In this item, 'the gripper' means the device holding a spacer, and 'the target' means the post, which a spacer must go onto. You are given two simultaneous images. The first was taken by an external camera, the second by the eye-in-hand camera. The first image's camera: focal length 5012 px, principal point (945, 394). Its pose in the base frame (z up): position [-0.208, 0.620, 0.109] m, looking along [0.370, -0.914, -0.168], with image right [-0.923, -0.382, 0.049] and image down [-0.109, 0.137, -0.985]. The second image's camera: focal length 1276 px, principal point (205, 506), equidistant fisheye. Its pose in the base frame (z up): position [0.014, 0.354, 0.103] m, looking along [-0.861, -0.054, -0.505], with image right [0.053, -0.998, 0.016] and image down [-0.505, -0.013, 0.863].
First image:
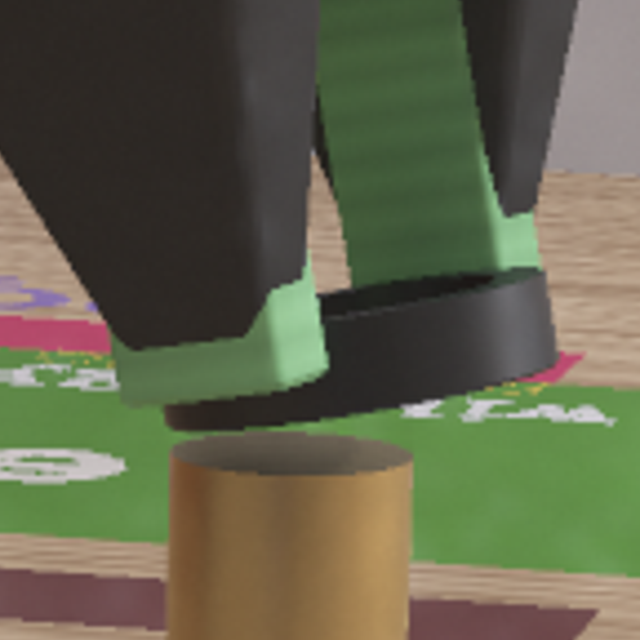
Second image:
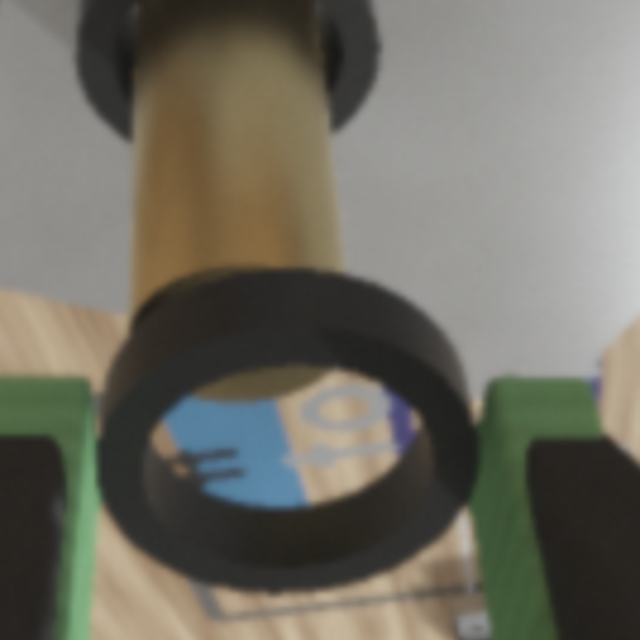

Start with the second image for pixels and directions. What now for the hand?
Tilt the spacer's tail end 12.0° away from the camera, pivoting on its leading end. Shift the spacer 3 mm left and 4 mm towards the camera. Then slide it straight on.
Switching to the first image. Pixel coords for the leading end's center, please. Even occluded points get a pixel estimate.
(364, 395)
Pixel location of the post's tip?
(292, 453)
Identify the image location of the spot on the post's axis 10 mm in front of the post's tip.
(296, 296)
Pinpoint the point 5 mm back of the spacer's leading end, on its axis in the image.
(350, 317)
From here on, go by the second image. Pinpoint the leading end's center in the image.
(284, 412)
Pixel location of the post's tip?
(240, 339)
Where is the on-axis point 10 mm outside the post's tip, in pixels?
(245, 464)
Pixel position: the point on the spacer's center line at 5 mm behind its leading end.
(288, 464)
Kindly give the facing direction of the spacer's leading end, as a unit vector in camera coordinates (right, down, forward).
[0.00, -0.74, 0.67]
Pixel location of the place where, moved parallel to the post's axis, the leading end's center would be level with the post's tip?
(282, 369)
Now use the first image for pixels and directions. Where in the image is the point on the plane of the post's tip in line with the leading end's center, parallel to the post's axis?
(362, 451)
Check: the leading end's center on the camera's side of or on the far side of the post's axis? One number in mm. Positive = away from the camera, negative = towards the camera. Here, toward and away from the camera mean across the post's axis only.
1
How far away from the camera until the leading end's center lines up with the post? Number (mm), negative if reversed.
-1
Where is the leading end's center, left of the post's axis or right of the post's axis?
right
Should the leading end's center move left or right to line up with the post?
left
